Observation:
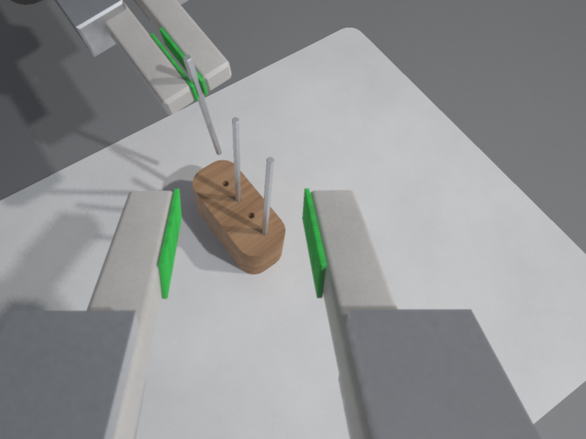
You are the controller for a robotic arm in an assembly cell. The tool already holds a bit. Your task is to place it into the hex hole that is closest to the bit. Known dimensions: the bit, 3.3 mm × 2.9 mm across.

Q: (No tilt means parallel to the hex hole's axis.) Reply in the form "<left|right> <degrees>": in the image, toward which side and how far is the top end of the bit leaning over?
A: left 6.5
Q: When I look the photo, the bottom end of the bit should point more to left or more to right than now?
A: left
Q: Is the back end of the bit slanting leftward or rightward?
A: It slants leftward.
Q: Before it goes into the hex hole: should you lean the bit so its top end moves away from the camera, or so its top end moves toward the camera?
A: away
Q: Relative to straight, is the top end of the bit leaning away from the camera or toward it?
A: It leans 4.6 degrees toward the camera.
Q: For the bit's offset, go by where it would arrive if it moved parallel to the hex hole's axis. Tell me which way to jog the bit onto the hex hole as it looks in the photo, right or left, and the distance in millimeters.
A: Right, 1.9 millimeters
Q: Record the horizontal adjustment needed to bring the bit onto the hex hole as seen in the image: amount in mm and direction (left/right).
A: 1.9 mm right
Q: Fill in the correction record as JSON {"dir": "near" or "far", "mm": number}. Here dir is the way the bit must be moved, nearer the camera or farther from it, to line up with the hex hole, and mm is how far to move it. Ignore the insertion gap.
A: {"dir": "near", "mm": 3.3}
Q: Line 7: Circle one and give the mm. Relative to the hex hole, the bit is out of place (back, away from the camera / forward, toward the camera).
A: Back, away from the camera, 3.3 mm
